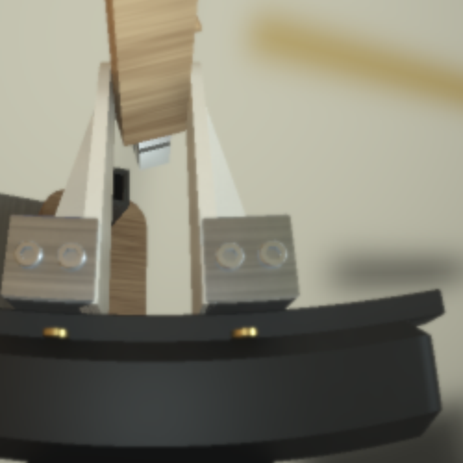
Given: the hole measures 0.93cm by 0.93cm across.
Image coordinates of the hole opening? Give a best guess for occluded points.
[109, 184]
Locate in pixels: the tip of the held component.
[150, 154]
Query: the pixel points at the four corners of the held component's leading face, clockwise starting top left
[132, 146], [160, 139], [168, 163], [140, 170]
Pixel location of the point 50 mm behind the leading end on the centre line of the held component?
[150, 42]
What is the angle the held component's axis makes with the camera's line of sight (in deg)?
29°
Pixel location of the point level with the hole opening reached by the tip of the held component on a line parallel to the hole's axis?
[124, 187]
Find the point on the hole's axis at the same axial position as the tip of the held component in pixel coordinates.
[133, 151]
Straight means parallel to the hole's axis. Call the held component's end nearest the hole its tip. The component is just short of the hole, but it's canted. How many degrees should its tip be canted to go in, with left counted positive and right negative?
+20°
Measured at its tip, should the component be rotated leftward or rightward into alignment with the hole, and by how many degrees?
Leftward, 20°
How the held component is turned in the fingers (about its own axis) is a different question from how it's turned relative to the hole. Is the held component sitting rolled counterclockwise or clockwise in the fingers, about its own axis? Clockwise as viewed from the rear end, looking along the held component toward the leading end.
Counterclockwise
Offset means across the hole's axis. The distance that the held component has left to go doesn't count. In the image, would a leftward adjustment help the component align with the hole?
Yes
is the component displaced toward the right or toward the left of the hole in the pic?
toward the right
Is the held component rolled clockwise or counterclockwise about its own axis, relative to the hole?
Counterclockwise
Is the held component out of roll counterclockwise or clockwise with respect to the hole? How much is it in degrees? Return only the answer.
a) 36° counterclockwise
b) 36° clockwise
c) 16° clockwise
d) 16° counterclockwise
d
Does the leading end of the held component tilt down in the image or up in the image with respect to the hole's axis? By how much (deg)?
Down, 1°
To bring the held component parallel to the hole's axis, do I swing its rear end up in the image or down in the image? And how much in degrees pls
Down, 1°
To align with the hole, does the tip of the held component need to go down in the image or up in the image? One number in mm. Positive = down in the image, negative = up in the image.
-0.2
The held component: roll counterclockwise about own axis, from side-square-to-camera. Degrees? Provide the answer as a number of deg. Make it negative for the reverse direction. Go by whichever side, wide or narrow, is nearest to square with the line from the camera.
16
